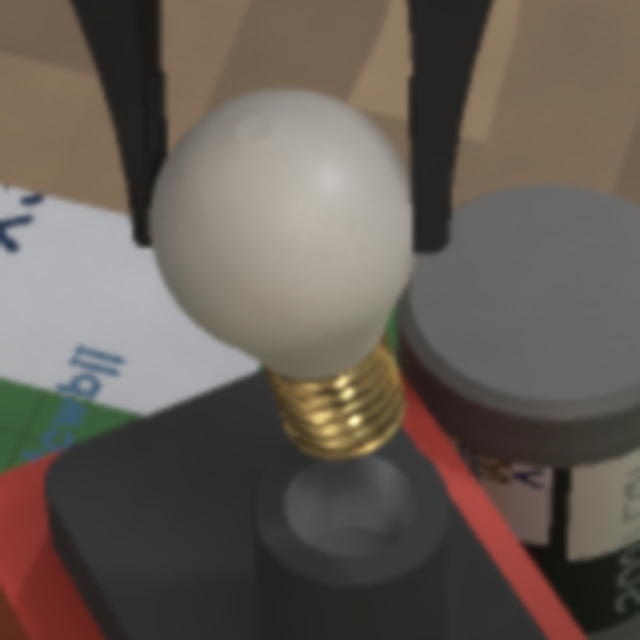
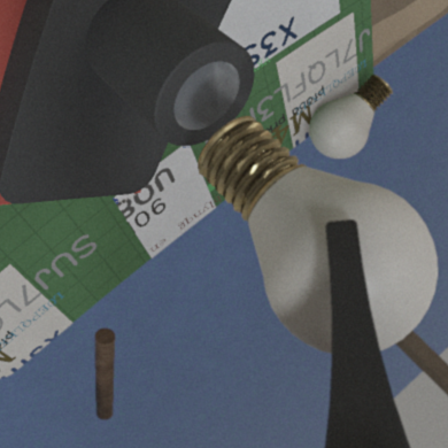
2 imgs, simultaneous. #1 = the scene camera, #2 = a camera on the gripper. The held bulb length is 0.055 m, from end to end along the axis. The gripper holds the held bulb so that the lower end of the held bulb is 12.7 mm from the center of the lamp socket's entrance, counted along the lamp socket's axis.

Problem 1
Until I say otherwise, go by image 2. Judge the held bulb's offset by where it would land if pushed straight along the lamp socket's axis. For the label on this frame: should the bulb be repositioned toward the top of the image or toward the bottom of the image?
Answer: Top
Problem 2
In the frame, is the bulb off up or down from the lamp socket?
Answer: down
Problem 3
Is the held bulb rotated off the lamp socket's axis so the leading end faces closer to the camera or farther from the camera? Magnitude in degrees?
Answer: Closer, 11 deg
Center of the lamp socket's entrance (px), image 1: [350, 503]
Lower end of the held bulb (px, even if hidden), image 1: [346, 415]
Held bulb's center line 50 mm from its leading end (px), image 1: [262, 155]
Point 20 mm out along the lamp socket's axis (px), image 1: [348, 410]
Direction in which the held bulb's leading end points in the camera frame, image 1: [0.27, 0.71, 0.65]
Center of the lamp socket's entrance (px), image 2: [207, 96]
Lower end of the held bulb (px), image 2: [226, 144]
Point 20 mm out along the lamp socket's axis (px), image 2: [263, 144]
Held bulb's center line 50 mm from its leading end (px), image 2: [394, 314]
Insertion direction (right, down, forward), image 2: [-0.65, -0.66, 0.39]
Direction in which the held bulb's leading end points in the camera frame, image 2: [-0.68, -0.71, 0.20]
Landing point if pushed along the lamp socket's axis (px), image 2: [192, 114]
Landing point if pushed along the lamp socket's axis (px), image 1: [347, 473]
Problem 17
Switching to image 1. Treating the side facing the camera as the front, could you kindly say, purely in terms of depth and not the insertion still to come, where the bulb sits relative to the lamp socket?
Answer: Behind it
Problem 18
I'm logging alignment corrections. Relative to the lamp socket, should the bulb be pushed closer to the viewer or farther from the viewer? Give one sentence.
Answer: It should be pushed closer to the viewer.
